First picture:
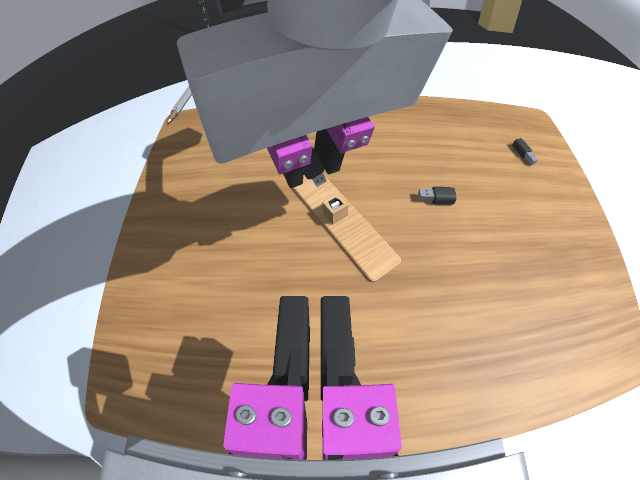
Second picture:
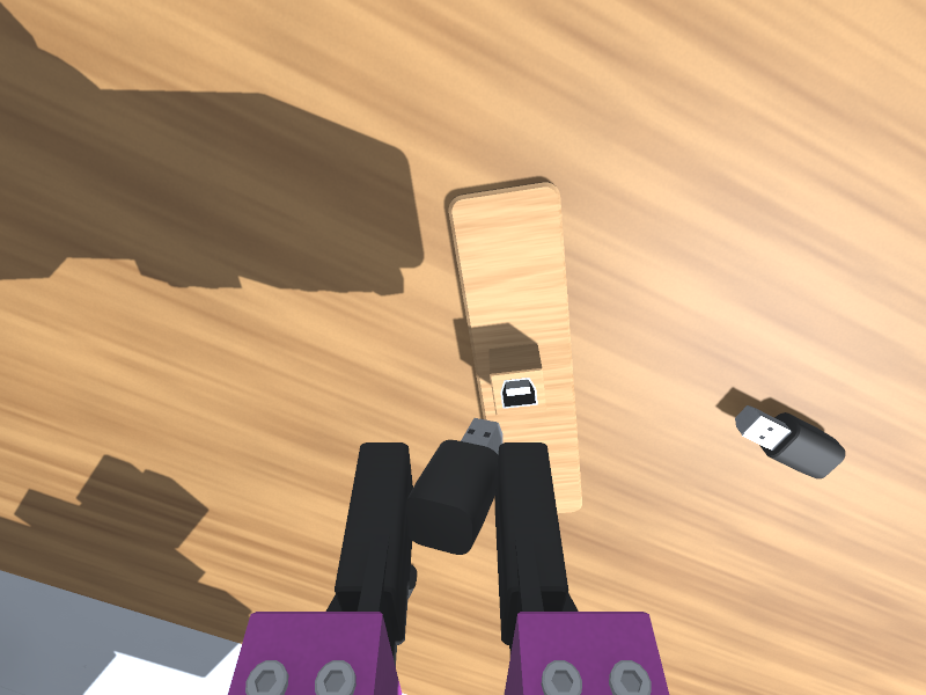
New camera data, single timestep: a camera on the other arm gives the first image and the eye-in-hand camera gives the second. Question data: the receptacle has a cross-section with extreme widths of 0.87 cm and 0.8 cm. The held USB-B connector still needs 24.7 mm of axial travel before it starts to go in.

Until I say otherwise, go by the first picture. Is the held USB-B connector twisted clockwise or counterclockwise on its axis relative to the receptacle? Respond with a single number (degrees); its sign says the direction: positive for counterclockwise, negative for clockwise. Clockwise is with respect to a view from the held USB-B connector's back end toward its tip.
-9

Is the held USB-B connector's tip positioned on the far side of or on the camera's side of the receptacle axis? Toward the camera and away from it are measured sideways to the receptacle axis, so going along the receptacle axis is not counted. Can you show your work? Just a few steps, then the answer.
The first picture: tip at x=319, y=181, receptacle at x=335, y=203
The second picture: tip at x=486, y=433, receptacle at x=518, y=392
Let g be the gap along the axis, d the offset away from the first picture's camera, and s the offset to the right in the first picture
s ≈ -10.0 mm
In the first picture it looks 15.0 mm out along the axis: 0.59 g + 0.8 d + 0.03 s = 15.0
In the second picture it looks 8.3 mm out along the axis: 0.54 g - 0.71 d + 0.45 s = 8.3
Solving: g = 24.8 mm, d = 0.8 mm
Final answer: far side

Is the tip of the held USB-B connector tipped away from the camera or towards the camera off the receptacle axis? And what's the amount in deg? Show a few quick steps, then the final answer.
Tip at x=319, y=181
10 mm back along its center line: x=315, y=172
If it were straight, that would be at x=319, y=171
The difference has a component of 0.8 px towards the camera
At about 1.14 px/mm, that's 0.8 / 1.14 = 0.7 mm
Its back end leans asin(0.7 / 10) = 4° that way, so its tip points away from the camera
Final answer: 4° away

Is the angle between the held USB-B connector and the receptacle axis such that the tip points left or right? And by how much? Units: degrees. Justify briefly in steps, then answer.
Tip at x=319, y=181
10 mm back along its center line: x=315, y=172
If it were straight, that would be at x=319, y=171
The difference has a component of 4.2 px left
At about 1.55 px/mm, that's 4.2 / 1.55 = 2.7 mm
Its back end leans asin(2.7 / 10) = 16° that way, so its tip points right
Final answer: 16° right

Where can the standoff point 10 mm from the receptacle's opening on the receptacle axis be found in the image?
x=335, y=194

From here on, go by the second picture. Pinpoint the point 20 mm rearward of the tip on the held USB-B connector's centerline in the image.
x=456, y=489

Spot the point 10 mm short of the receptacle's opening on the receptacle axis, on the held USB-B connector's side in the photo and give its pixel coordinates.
x=520, y=414

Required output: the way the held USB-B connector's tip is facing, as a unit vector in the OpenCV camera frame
[0.32, -0.40, 0.86]

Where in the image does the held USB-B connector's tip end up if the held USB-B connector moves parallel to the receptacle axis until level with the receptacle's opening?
x=486, y=376

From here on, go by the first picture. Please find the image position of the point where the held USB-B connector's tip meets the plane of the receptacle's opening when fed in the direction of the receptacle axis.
x=321, y=202
